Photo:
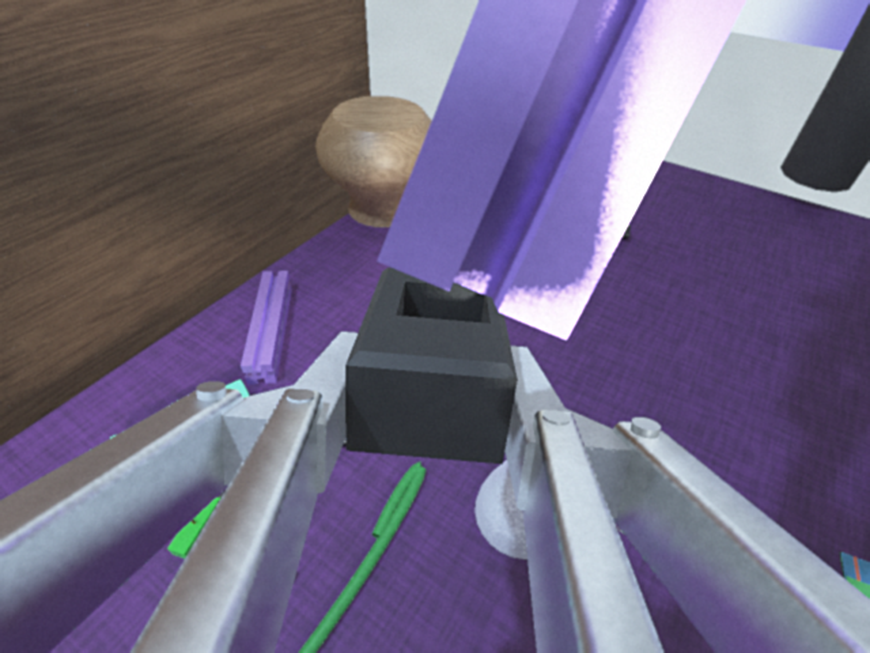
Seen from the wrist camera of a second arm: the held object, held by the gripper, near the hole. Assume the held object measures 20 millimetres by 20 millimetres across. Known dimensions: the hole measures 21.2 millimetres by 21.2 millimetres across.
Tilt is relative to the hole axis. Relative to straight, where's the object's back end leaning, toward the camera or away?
It's leaning away from the camera.
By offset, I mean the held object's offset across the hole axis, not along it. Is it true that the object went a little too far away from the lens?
No
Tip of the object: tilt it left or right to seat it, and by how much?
Right by 18°
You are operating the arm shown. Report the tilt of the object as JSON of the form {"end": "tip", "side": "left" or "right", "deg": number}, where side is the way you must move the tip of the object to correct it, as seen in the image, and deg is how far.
{"end": "tip", "side": "right", "deg": 18}
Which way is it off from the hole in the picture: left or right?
Right
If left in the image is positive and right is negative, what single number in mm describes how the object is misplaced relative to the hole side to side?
-3 mm
